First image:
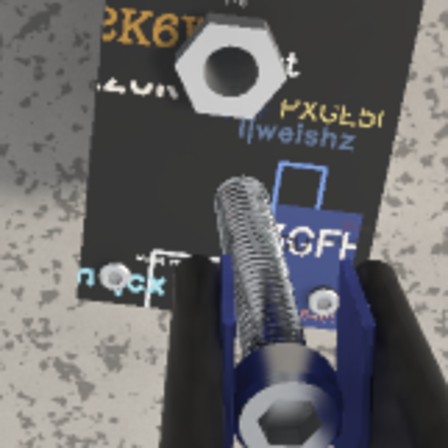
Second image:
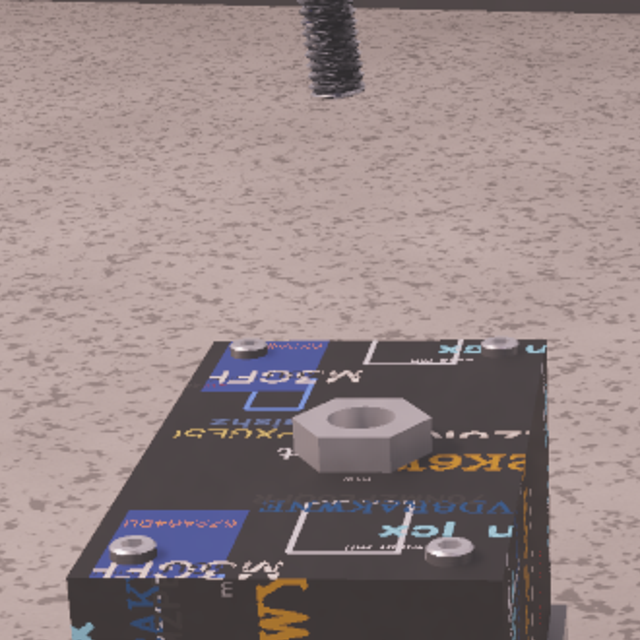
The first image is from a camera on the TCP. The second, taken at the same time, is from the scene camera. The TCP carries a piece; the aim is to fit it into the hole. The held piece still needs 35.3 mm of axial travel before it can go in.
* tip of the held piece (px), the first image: (241,198)
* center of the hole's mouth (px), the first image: (230,71)
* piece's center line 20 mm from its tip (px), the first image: (263,301)
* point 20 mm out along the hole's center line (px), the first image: (232,136)
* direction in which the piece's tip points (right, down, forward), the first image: [-0.02, -0.40, 0.92]
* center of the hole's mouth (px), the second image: (361,417)
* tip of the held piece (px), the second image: (338,94)
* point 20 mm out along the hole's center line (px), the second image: (352,238)
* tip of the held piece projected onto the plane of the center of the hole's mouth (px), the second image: (354,418)
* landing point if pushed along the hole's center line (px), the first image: (236,71)
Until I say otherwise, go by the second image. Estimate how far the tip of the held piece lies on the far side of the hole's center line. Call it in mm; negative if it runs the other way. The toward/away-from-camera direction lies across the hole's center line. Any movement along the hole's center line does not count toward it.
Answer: -0.1
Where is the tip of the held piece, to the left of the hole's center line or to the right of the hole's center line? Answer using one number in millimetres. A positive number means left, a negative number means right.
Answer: +0.8
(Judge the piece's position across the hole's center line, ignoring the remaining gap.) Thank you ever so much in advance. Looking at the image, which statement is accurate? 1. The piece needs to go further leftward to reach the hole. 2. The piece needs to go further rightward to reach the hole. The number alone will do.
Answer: 2
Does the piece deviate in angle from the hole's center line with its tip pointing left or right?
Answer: right
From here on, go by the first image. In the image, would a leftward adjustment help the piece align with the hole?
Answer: Yes
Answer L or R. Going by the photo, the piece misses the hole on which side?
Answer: R
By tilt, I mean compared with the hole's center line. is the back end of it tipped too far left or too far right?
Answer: right
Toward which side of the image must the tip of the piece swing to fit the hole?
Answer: Right
